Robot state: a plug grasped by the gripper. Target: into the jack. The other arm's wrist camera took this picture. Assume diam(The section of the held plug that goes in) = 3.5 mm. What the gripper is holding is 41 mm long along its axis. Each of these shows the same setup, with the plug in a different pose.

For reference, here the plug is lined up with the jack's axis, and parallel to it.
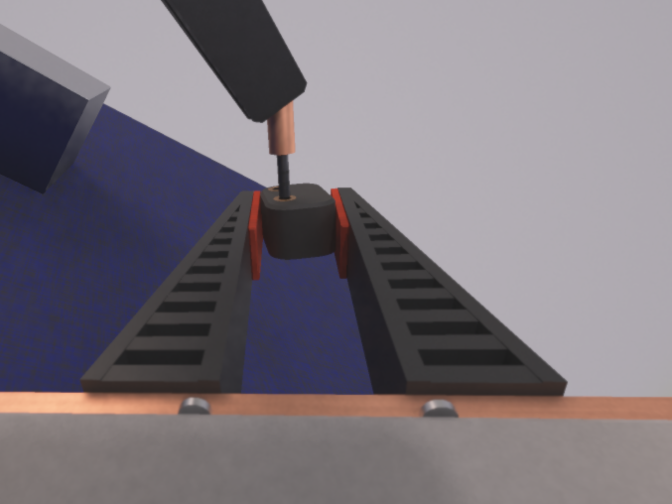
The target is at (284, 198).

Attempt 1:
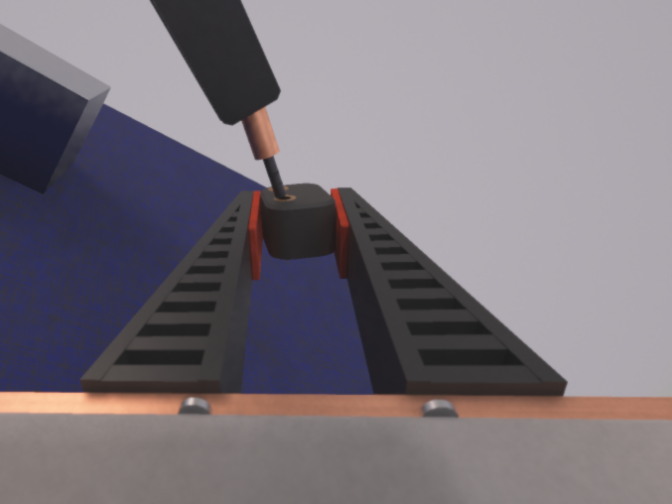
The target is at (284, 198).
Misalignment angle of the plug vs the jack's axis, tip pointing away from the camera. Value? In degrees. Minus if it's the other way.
3.9

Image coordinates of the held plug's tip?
(281, 197)

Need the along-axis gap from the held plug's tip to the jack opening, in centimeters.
0.05

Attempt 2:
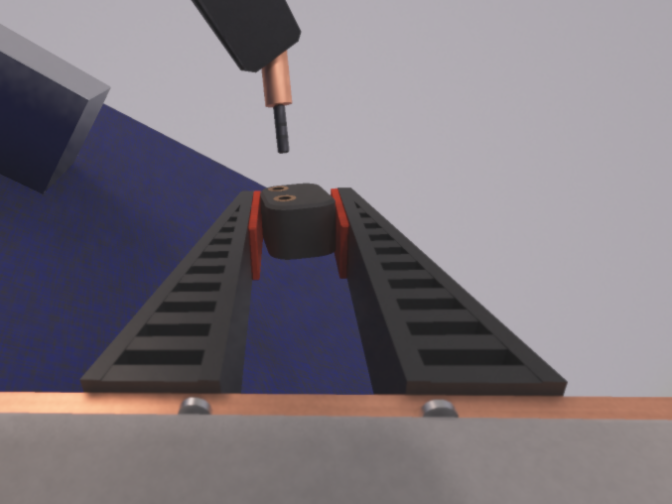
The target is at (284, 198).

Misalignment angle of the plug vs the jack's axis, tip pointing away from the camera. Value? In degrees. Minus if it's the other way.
-11.2

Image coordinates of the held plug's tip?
(283, 153)

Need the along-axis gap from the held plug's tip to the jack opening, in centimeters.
1.44

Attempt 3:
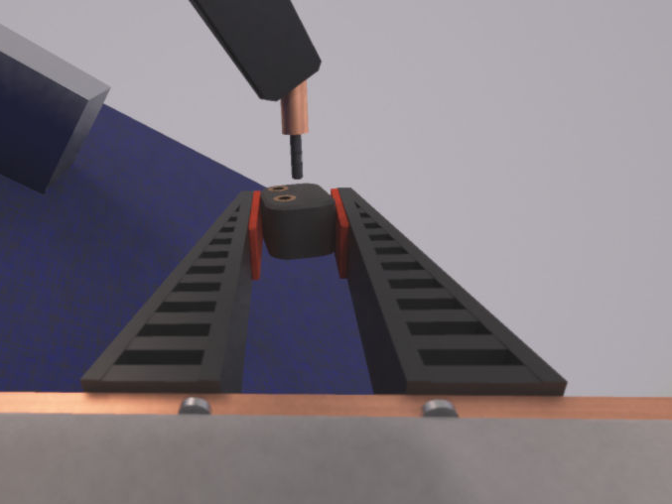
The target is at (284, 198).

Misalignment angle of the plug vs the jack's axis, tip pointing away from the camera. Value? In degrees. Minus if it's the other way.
0.0

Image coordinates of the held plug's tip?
(297, 178)

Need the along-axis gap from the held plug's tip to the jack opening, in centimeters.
0.55

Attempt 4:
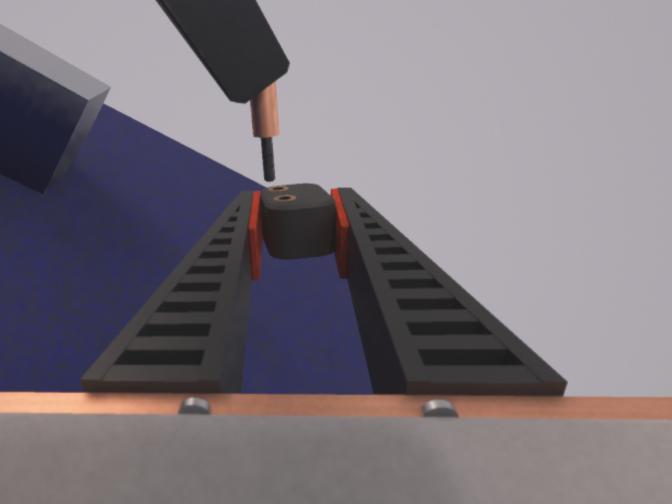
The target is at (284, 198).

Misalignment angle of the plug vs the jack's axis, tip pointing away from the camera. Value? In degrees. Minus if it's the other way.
1.8

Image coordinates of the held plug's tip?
(269, 180)

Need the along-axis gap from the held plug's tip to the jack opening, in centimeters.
0.57

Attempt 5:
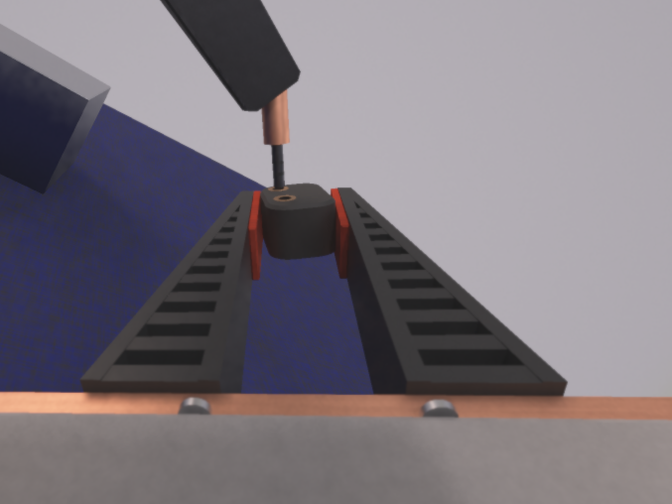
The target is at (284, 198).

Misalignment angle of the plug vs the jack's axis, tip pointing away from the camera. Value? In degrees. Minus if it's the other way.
0.0

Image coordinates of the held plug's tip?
(279, 187)

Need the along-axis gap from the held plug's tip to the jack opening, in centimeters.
0.28

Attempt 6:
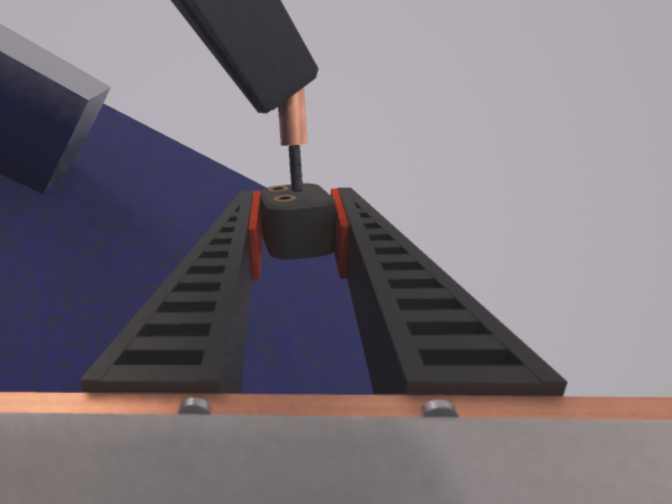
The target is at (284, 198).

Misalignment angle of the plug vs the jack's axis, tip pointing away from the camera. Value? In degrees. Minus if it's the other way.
-5.0

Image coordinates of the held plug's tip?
(297, 191)

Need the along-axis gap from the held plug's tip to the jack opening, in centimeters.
0.27

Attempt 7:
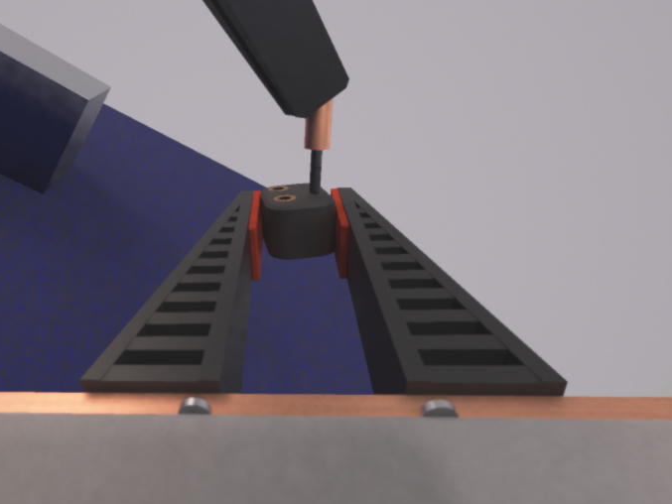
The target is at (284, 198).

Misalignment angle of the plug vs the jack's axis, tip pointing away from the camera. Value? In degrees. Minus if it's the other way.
-1.2

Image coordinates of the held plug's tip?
(314, 192)

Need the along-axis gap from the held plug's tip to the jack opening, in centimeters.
0.03
